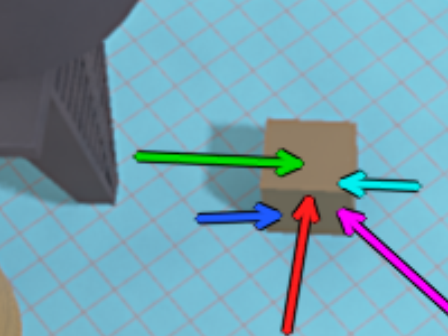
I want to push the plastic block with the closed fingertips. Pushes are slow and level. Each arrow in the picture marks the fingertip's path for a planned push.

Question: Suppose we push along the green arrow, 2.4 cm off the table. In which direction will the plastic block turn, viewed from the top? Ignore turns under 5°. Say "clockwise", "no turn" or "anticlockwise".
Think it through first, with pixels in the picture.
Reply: The push goes from [138, 156] to [298, 163].
In the picture, it goes mostly right.
The center of mass is at [311, 178]. Projected to the push's height, it's at [309, 163].
The push's line passes through the center of mass.
Pushing right, through the center of mass, slides it with almost no turn.
Answer: no turn
